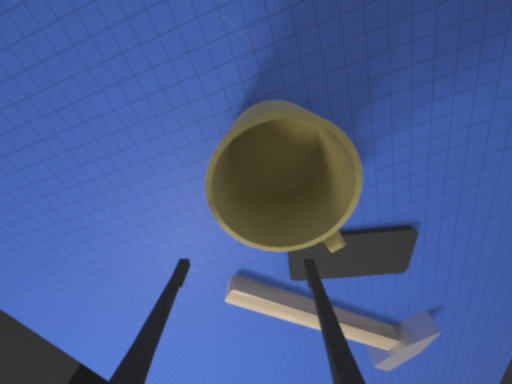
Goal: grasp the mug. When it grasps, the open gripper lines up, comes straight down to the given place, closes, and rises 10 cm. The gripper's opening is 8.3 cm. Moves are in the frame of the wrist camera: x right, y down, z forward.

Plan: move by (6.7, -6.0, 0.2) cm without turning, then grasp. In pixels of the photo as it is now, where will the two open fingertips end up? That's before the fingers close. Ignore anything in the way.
(280, 180) and (393, 179)

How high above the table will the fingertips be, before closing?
3.7 cm

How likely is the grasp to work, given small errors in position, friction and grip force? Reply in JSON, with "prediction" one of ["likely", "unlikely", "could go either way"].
{"prediction": "likely"}

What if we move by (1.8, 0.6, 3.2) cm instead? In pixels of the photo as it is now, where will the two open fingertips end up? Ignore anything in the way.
(221, 256) and (314, 256)

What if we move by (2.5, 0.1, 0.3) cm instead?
(224, 262) and (336, 262)
